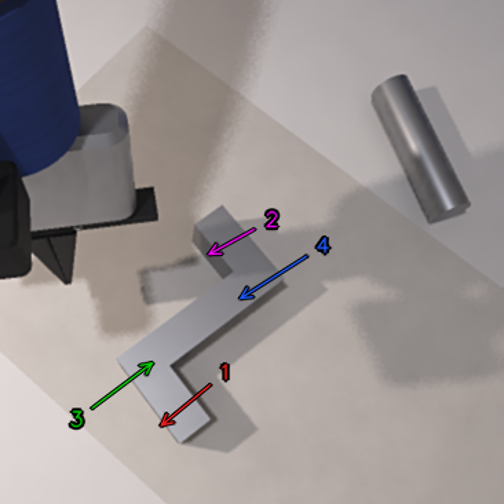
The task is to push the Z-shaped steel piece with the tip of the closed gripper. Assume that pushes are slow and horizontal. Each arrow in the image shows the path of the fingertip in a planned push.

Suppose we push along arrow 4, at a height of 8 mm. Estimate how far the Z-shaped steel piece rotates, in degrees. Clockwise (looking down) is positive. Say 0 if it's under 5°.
0
